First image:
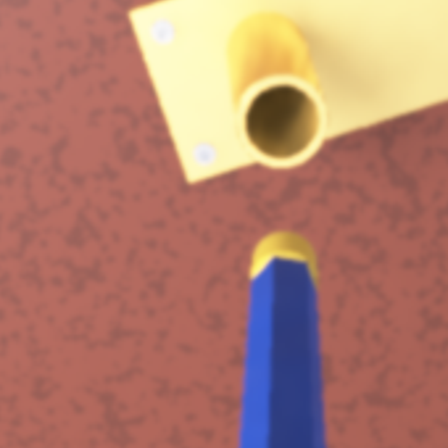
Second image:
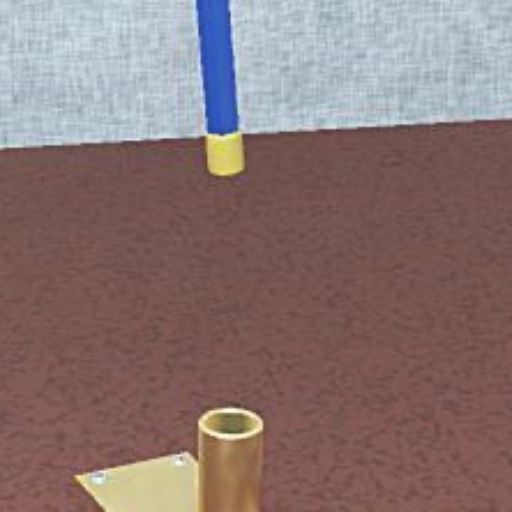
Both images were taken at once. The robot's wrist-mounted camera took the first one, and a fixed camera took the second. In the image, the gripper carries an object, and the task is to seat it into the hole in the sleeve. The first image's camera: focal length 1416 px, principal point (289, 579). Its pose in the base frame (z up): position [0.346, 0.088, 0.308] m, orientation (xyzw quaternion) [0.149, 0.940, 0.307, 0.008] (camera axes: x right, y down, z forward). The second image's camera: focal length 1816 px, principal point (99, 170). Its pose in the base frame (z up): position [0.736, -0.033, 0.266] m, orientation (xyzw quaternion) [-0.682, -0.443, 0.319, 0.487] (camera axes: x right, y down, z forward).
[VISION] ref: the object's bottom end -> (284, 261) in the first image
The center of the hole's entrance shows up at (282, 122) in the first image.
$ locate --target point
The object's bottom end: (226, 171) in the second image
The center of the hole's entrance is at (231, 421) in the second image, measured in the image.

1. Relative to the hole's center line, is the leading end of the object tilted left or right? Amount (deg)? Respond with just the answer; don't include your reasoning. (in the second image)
Right, 5°
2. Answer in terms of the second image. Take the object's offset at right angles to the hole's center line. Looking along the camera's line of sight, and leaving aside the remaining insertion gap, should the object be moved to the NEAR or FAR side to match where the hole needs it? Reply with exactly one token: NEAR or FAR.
FAR
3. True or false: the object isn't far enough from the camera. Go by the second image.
True
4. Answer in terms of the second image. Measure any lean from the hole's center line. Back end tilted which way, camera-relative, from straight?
Toward the camera.
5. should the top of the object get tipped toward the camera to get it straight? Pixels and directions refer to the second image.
no
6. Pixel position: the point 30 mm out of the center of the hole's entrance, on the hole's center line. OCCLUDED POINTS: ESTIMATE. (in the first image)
(295, 179)
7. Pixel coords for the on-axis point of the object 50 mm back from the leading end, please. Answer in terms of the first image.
(283, 393)
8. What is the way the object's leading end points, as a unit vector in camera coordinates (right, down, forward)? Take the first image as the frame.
[0.00, -0.49, 0.87]
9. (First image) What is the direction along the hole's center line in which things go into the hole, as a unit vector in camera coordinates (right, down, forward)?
[-0.08, -0.58, 0.81]
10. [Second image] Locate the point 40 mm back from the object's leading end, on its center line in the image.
(214, 19)
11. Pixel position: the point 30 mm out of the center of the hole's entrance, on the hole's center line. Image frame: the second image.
(233, 317)
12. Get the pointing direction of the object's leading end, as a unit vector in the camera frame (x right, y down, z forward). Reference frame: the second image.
[0.10, 0.91, 0.40]
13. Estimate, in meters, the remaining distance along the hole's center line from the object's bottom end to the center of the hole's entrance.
0.0721 m
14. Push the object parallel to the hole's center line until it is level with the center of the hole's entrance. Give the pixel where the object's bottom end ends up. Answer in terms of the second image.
(221, 430)
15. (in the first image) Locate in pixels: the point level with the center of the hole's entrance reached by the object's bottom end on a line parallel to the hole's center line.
(255, 104)
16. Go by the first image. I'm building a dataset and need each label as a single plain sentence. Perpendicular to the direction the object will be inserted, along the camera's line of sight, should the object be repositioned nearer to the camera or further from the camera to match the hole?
It should be repositioned further from the camera.
